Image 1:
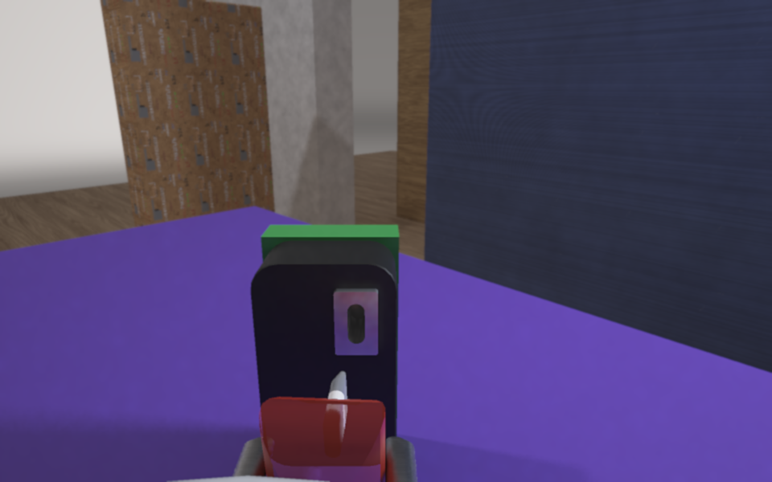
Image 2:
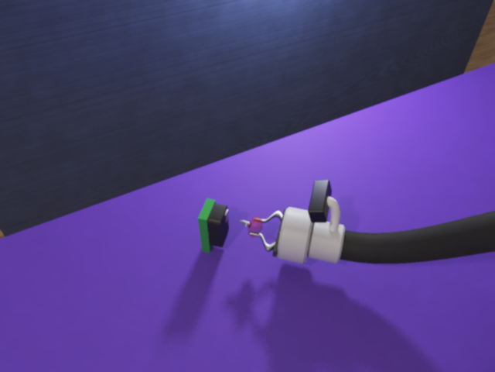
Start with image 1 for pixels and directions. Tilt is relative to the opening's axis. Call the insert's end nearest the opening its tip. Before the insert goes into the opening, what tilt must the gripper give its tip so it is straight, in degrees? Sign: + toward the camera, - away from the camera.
-8°
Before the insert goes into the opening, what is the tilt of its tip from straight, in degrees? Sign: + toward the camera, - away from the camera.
+8°
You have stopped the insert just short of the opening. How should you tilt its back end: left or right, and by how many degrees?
Right, 2°
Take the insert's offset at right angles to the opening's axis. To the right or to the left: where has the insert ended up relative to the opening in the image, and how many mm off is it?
To the left, 1.9 mm
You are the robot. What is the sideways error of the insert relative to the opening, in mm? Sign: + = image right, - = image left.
-1.9 mm
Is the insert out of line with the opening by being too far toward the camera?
No
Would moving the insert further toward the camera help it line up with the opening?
Yes
